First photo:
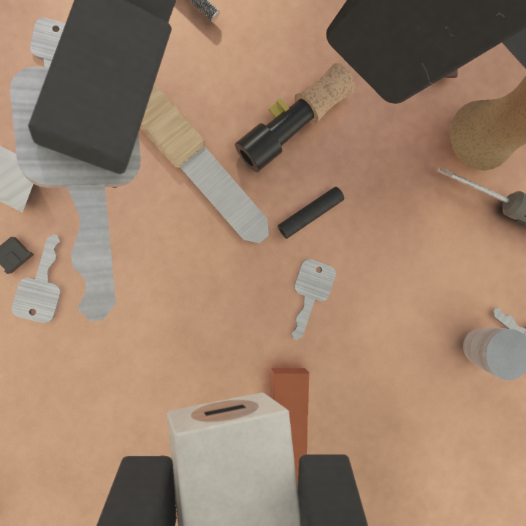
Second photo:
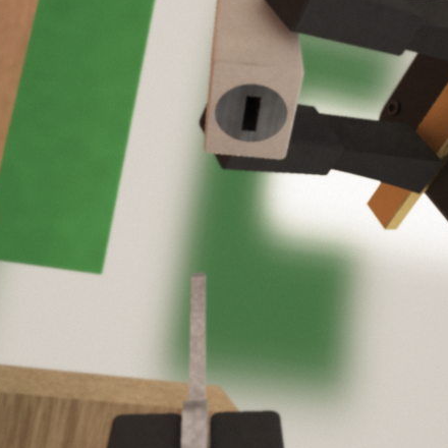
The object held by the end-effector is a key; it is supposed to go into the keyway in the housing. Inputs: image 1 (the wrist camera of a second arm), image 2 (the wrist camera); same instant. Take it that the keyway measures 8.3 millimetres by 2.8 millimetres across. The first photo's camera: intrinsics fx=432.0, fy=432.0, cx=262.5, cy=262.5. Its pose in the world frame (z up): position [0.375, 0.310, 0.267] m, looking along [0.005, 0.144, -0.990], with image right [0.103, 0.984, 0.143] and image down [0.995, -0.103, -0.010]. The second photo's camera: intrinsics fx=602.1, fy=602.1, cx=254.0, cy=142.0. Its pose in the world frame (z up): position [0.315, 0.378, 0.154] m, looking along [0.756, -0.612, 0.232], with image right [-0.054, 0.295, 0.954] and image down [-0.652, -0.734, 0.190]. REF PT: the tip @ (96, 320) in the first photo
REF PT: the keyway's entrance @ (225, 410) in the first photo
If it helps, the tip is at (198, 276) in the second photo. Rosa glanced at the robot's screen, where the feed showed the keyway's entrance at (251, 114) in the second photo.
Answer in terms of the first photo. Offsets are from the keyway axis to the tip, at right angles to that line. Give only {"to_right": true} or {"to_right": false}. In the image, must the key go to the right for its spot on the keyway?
{"to_right": true}

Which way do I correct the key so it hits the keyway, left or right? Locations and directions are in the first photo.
right

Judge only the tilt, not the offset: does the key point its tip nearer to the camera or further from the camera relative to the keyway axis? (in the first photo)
Further

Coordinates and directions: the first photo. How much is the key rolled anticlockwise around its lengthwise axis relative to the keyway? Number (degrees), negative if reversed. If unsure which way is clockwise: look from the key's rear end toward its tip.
5

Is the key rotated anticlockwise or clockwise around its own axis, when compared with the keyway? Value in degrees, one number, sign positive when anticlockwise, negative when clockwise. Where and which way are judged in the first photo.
5
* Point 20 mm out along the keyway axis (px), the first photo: (214, 311)
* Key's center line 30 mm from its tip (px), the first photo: (83, 173)
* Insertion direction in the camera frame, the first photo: [0.11, 0.99, -0.04]
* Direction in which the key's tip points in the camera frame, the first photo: [0.09, 1.00, 0.01]
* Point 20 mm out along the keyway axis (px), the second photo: (251, 188)
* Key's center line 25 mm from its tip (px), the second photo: (197, 408)
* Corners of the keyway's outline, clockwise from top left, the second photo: (246, 95), (261, 97), (255, 131), (241, 130)
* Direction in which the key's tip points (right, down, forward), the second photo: [-0.06, -0.64, 0.76]
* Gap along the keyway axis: 21.0 mm
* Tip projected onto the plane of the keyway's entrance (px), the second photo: (204, 196)
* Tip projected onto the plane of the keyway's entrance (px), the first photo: (106, 423)

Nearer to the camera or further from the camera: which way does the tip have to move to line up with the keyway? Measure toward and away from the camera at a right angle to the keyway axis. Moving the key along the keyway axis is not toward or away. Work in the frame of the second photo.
Nearer

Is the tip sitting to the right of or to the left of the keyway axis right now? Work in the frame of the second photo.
Left
